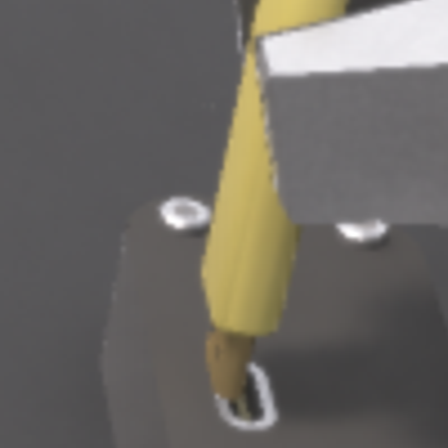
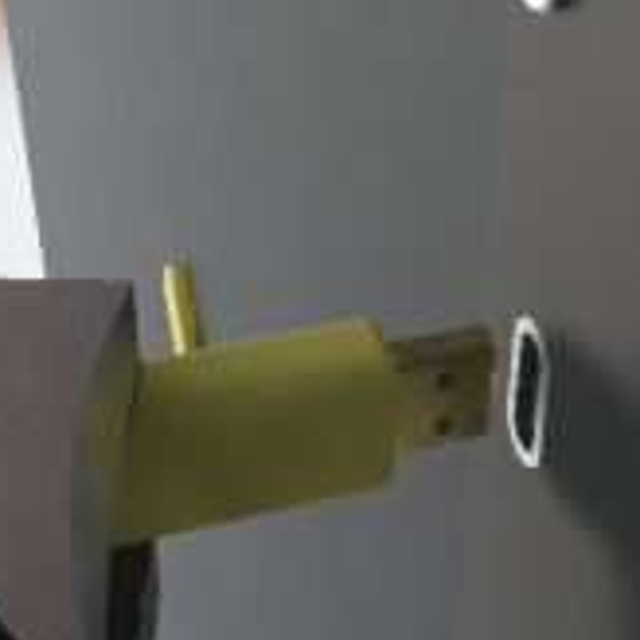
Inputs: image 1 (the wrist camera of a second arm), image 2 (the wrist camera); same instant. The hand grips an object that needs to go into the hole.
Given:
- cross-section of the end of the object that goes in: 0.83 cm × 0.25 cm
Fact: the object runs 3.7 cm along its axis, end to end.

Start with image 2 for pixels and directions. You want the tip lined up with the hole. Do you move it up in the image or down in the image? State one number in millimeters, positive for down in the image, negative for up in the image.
1.3

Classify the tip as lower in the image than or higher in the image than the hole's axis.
higher

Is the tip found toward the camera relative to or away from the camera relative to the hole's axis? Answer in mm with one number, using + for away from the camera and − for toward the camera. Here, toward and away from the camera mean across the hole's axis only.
1.6

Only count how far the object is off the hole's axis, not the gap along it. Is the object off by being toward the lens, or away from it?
Away from the lens, 1.6 mm.
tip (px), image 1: (223, 375)
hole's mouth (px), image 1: (242, 394)
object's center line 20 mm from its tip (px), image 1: (270, 161)
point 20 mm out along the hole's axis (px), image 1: (290, 183)
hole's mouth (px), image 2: (527, 393)
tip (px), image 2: (486, 380)
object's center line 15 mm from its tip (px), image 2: (253, 428)
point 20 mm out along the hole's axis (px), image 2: (210, 461)
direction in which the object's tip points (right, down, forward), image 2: [0.96, -0.15, 0.25]
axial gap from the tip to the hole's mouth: 1.9 mm
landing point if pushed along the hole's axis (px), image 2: (514, 374)
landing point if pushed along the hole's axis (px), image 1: (219, 393)

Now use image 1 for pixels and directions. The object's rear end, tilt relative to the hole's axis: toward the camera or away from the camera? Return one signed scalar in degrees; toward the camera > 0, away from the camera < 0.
0
